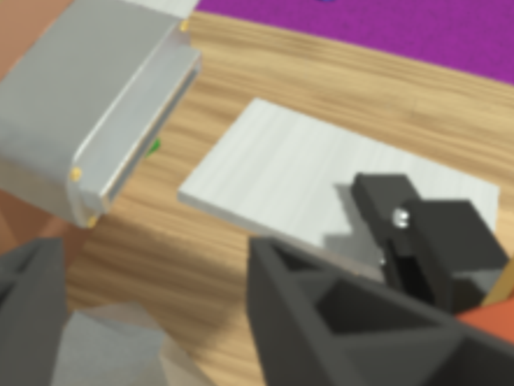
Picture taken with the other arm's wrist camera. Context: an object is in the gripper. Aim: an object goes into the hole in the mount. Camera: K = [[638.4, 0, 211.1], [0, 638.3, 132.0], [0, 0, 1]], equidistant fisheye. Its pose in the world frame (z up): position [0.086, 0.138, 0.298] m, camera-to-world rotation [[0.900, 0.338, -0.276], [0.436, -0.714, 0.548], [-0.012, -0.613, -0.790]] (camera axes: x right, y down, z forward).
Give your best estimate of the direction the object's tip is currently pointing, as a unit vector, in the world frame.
[-1.00, 0.00, 0.00]

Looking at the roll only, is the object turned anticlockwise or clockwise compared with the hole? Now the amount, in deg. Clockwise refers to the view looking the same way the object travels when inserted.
clockwise, 19 degrees

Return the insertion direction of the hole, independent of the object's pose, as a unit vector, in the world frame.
[-1.00, 0.00, 0.00]

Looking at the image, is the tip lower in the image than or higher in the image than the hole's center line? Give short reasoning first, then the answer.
Tip at [219, 143], hole at [156, 127]
Gap along the axis ≈ 23.9 mm
Pushed straight in, it lands at [159, 120]
Its miss has a component of 7.5 px toward the top of the picture
Scale that way ≈ 2.8 px/mm
Offset = 7.5 / 2.8 = 2.7 mm
Answer: higher

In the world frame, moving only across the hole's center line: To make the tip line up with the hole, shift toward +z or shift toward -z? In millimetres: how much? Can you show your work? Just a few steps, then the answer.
Move toward the bottom of the picture ≈ 2.7 mm, along [0.00, -0.83, -0.55]
Move further from the camera ≈ 0.1 mm, along [0.00, 0.55, -0.83]
z: 2.7 × -0.55 + 0.1 × -0.83 = -1.6 mm
Answer: -z, 1.6 mm

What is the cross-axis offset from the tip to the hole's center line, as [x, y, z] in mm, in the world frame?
[0.0, -2.2, -1.6]

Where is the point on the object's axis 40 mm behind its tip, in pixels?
[328, 184]

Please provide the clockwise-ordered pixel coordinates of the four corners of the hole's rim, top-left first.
[198, 60], [199, 71], [110, 203], [107, 194]

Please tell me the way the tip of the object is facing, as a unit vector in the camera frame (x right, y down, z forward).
[-0.90, -0.34, 0.28]
